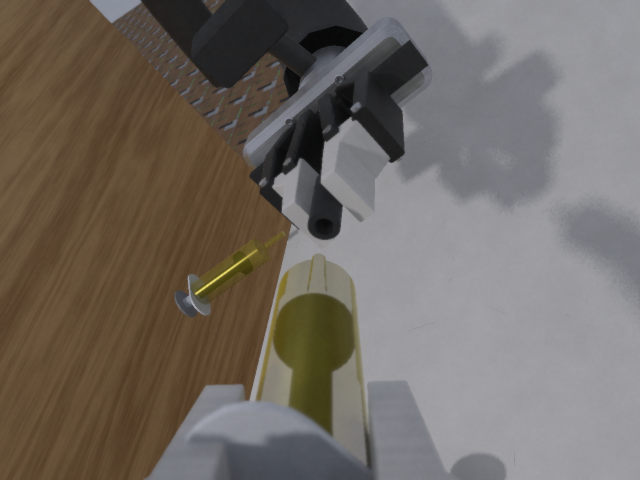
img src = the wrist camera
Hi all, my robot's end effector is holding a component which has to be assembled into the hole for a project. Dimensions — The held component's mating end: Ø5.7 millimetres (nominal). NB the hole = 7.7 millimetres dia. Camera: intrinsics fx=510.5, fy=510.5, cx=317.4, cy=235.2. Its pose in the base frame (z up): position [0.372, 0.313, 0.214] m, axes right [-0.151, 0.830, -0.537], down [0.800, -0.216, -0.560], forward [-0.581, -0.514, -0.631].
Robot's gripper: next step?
Swing the component's back end 2 deg to the left and 16 deg away from the viewer, pivoting on its leading end. Move the component 4.1 mm away from the viewer. Then push it straight in.

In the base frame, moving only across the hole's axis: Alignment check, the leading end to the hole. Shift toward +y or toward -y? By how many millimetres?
-y, 2.2 mm

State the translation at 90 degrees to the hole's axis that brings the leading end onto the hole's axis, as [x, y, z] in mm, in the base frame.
[1.1, -2.2, -3.3]

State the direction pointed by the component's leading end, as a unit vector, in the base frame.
[-0.84, -0.37, -0.38]

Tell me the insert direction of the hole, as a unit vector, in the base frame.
[-0.96, -0.19, -0.20]

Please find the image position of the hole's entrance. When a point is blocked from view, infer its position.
(324, 226)

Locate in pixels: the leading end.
(318, 259)

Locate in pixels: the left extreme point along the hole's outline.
(313, 225)

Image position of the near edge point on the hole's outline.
(325, 218)

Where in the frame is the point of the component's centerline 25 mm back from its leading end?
(316, 297)

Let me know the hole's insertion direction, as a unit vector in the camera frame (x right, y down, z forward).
[0.09, -0.61, 0.79]

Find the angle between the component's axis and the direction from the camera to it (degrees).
25 deg

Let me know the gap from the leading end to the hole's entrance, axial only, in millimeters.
23.3 mm

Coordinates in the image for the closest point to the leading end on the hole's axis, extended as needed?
(318, 269)

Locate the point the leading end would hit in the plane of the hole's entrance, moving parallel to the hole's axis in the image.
(324, 217)
